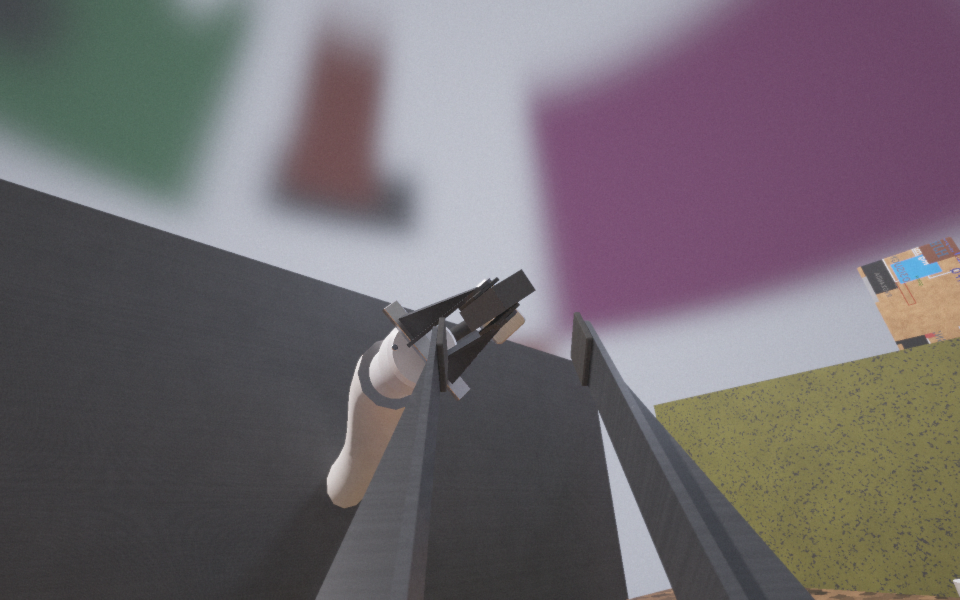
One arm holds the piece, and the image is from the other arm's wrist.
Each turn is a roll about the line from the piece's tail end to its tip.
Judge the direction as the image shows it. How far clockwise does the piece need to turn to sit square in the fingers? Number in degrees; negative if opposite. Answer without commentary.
-7
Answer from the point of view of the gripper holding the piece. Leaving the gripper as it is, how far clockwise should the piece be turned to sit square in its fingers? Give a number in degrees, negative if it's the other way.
+7
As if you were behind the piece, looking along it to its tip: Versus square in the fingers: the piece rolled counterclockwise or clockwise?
Counterclockwise
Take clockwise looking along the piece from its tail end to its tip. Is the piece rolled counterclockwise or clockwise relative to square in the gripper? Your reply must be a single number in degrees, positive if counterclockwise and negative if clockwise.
+7
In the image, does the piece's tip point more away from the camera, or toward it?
Toward
